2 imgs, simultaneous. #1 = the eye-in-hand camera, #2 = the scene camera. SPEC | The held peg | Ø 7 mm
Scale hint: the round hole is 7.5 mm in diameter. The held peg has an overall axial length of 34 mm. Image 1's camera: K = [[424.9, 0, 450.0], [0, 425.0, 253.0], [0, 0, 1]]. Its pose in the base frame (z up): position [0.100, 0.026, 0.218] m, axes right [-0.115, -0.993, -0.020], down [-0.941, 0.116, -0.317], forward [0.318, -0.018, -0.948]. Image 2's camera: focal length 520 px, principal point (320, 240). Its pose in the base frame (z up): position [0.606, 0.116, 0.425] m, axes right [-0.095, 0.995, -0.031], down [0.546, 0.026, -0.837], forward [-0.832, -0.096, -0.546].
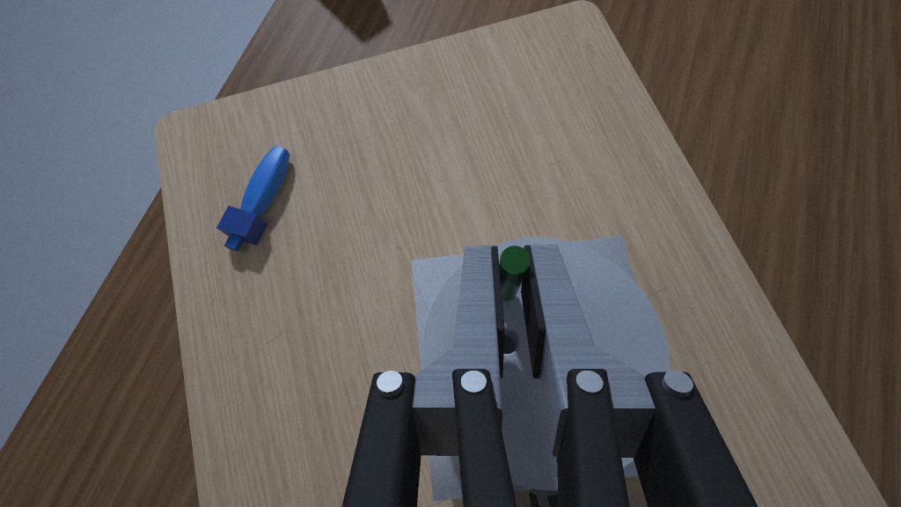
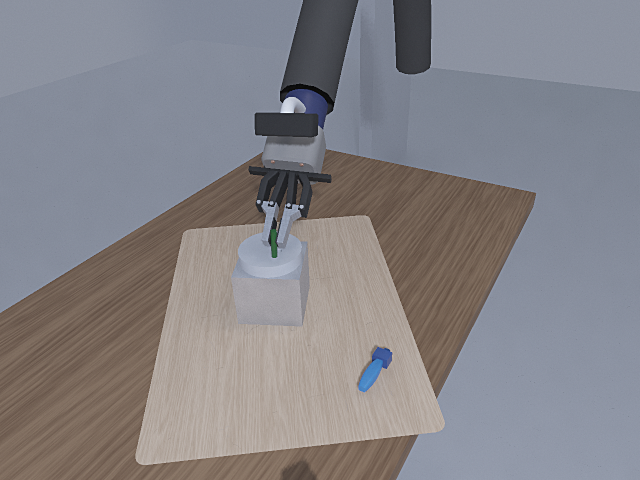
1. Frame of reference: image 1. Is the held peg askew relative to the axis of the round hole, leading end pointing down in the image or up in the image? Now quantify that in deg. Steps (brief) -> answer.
Leading end at (505, 290)
30 mm back along its center line: (513, 264)
If it were straight, that would be at (518, 261)
The difference has a component of 2.6 px down in the image
At about 3.89 px/mm, that's 2.6 / 3.89 = 0.7 mm
Its tail end leans asin(0.7 / 30) = 1° that way, so its leading end points up in the image
Final answer: Up, 1°

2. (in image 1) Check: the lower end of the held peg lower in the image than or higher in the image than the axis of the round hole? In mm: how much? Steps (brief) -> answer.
Leading end at (505, 290), round hole at (506, 341)
Gap along the axis ≈ 2.8 mm
Pushed straight in, it lands at (505, 292)
Its miss has a component of 49.0 px up in the image
Scale that way ≈ 3.18 px/mm
Offset = 49.0 / 3.18 = 15.4 mm
Final answer: Higher, 15.4 mm

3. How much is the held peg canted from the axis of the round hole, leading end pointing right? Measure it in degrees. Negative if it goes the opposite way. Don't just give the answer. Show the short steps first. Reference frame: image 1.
Leading end at (505, 290)
30 mm back along its center line: (513, 264)
If it were straight, that would be at (518, 261)
The difference has a component of 5.0 px left
At about 4.08 px/mm, that's 5.0 / 4.08 = 1.2 mm
Its tail end leans asin(1.2 / 30) = 2° that way, so its leading end points right
Final answer: 2
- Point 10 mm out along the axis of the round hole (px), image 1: (510, 337)
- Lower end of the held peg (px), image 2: (274, 256)
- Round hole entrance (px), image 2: (278, 250)
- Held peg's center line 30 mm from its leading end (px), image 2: (273, 233)
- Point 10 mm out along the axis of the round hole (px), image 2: (277, 243)
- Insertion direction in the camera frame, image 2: [0.03, 0.84, 0.55]
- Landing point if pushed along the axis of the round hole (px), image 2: (274, 258)
